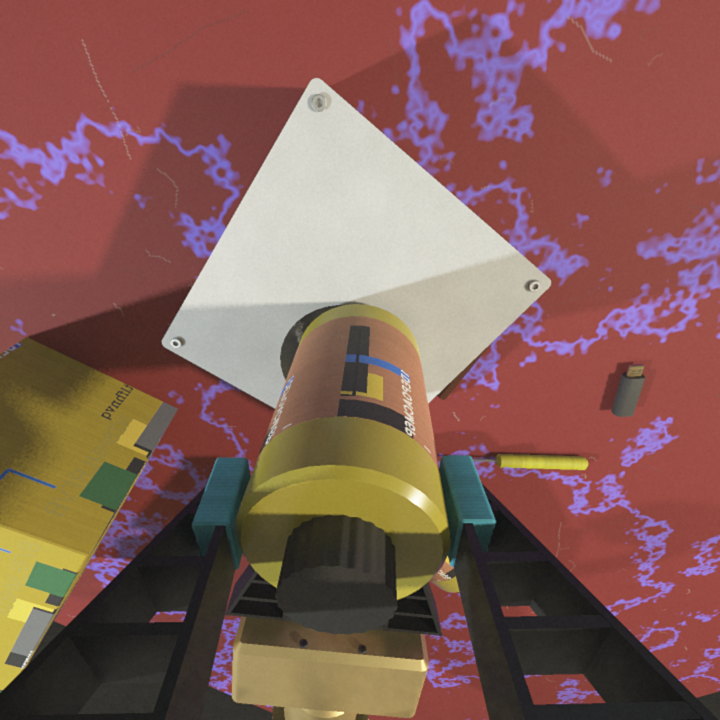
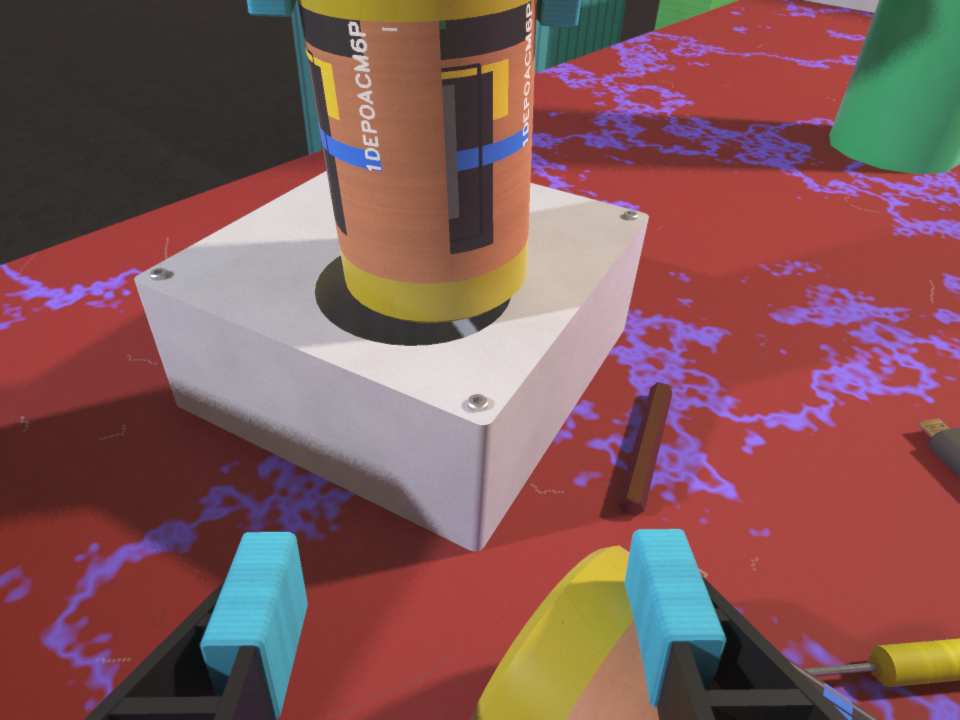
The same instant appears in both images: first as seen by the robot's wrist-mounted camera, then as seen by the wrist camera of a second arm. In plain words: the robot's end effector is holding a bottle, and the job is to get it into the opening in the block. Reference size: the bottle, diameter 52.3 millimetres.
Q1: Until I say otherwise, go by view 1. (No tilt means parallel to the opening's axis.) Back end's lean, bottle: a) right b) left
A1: b
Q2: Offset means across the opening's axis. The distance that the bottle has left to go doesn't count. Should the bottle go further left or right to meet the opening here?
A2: left
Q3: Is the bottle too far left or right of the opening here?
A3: right
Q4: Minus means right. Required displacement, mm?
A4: 6.6 mm
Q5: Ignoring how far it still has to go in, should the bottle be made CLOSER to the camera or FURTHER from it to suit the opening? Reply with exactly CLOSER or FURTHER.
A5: FURTHER
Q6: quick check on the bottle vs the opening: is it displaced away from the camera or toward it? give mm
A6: toward the camera, 3.7 mm
